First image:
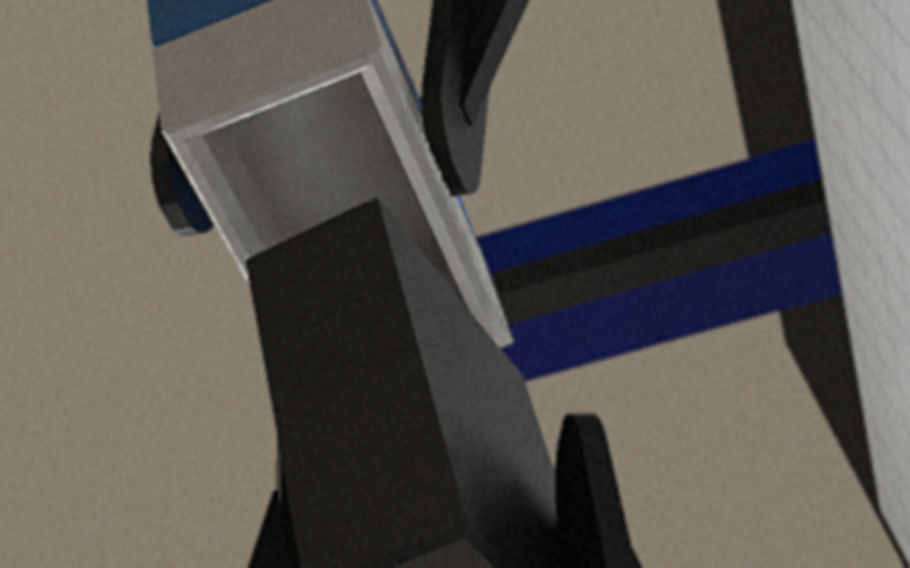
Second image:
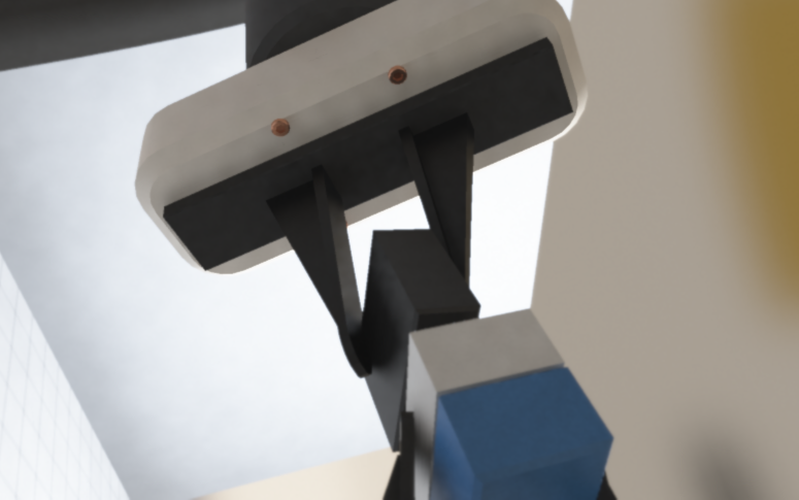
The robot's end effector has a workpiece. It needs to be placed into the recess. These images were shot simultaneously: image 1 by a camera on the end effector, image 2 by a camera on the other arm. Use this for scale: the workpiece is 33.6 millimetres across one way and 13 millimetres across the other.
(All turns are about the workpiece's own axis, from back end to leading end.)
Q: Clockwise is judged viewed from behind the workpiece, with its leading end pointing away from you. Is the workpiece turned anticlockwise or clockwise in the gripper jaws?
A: Anticlockwise
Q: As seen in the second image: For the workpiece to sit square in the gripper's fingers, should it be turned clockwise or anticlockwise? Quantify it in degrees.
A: Anticlockwise, 31°
